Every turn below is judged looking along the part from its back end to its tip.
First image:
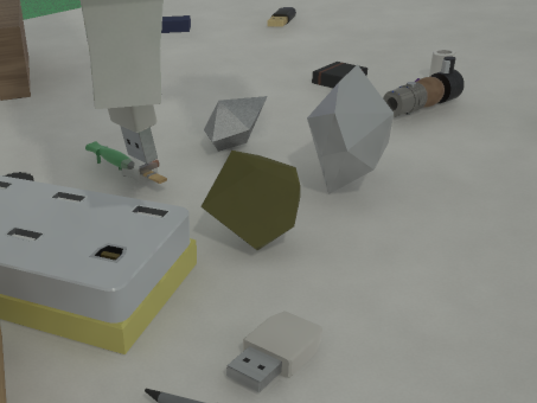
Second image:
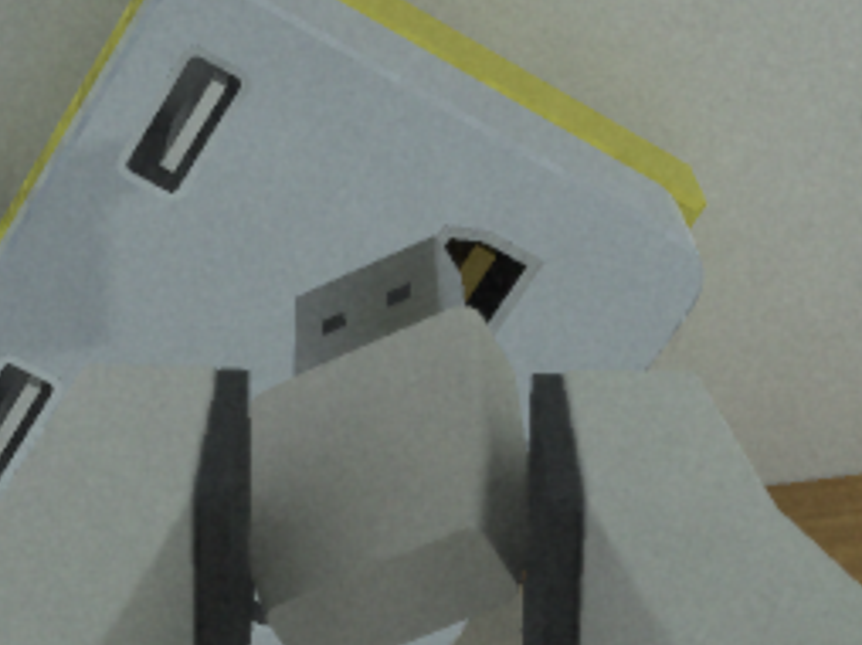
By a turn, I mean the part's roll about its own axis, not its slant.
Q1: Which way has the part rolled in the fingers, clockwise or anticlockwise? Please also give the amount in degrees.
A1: Anticlockwise, 27.8°
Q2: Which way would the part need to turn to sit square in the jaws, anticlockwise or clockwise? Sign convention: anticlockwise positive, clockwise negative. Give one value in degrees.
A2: -27.8
